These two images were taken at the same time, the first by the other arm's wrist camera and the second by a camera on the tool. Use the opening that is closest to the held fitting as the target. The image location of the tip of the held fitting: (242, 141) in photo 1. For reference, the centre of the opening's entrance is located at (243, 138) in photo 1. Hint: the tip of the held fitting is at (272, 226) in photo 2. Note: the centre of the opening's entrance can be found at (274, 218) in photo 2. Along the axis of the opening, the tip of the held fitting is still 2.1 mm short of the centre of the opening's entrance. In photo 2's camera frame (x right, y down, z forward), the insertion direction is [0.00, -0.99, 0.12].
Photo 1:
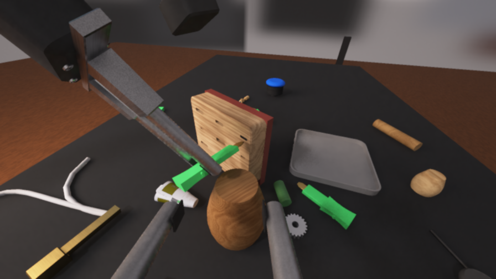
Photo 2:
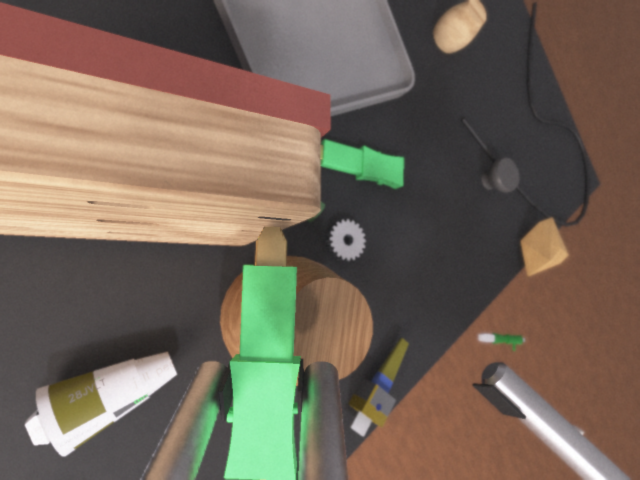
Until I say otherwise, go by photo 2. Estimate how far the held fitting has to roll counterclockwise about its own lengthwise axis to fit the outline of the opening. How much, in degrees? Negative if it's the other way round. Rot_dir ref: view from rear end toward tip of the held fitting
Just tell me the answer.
-26.0
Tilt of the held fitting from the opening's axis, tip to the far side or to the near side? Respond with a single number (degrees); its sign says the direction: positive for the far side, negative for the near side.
-4.0
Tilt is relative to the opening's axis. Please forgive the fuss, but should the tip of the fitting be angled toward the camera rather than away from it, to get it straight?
No
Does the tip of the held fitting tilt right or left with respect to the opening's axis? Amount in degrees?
Right, 1.5°
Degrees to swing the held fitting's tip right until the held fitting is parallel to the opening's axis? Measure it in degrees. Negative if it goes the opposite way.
-1.5
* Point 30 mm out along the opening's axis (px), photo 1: (223, 149)
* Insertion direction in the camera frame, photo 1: [0.69, -0.41, 0.59]
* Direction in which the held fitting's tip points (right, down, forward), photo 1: [0.69, -0.47, 0.55]
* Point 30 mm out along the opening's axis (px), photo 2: (273, 310)
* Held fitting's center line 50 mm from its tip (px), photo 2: (266, 375)
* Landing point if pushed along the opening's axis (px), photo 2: (272, 220)
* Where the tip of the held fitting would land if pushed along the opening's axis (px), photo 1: (243, 141)
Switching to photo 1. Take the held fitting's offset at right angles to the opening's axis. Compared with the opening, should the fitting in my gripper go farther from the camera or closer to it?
It should go closer to the camera.
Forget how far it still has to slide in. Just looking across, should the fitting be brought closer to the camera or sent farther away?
closer
